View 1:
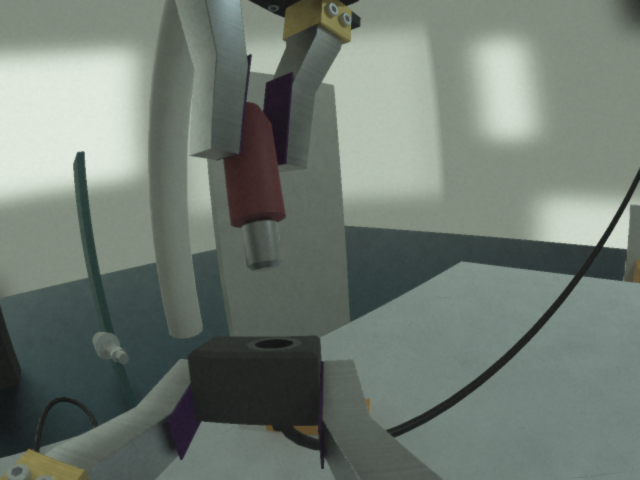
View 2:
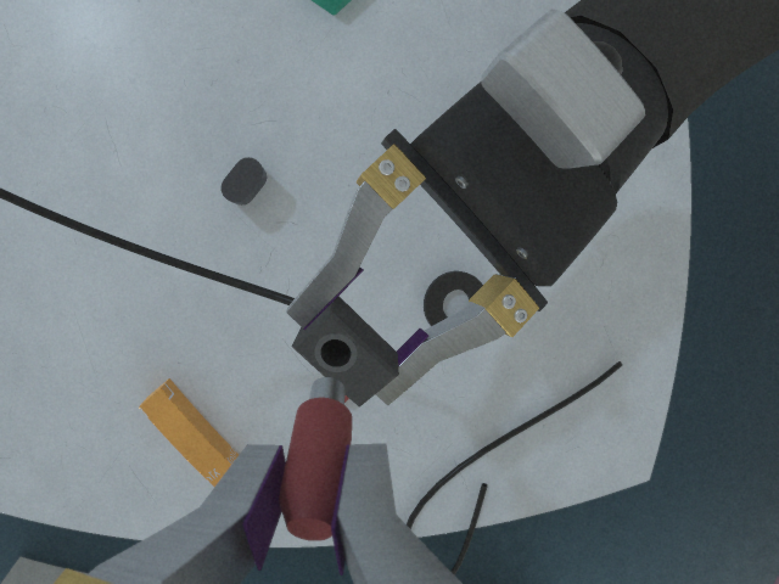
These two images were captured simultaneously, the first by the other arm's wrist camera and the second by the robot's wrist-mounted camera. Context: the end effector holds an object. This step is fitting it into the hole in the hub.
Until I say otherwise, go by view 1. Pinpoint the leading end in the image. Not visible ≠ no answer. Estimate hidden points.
(266, 269)

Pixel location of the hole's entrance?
(274, 343)

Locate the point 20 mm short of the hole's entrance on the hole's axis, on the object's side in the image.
(269, 272)

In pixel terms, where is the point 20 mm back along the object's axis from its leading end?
(255, 200)

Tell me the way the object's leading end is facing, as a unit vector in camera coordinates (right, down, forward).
[0.18, 0.97, -0.17]

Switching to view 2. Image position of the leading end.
(328, 387)

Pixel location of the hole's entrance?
(335, 353)

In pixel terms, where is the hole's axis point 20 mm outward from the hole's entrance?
(328, 380)

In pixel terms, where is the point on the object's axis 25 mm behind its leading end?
(320, 447)

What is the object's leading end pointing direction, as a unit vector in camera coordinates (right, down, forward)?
[-0.03, -0.45, 0.89]

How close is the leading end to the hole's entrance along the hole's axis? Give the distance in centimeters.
2.08 cm

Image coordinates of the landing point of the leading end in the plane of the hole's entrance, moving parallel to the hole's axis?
(336, 358)

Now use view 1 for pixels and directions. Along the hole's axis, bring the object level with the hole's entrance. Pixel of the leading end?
(270, 342)

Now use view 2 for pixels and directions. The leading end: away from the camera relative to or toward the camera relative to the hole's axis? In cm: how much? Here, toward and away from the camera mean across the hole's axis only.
0.17 cm away

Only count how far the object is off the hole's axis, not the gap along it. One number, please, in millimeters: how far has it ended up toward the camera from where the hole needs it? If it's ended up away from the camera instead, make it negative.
-1.7 mm

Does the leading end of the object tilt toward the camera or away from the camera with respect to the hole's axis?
Toward

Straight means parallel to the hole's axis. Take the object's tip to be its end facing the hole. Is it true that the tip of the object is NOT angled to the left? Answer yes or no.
no

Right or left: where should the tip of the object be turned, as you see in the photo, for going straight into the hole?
right
